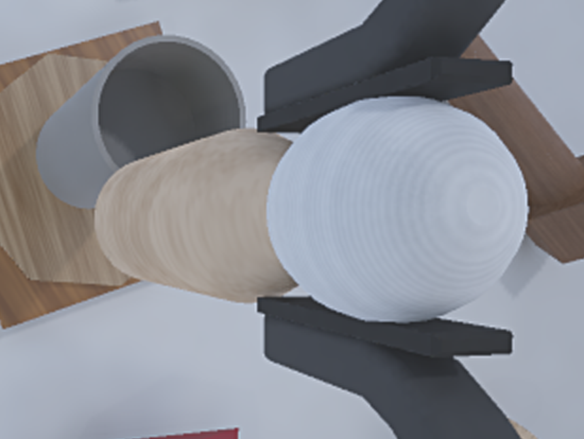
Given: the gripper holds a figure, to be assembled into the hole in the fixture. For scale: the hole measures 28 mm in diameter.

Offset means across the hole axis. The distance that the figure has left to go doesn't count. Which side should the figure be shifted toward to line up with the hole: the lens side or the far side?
the far side

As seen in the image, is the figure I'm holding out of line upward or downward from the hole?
downward

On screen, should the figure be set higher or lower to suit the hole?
higher
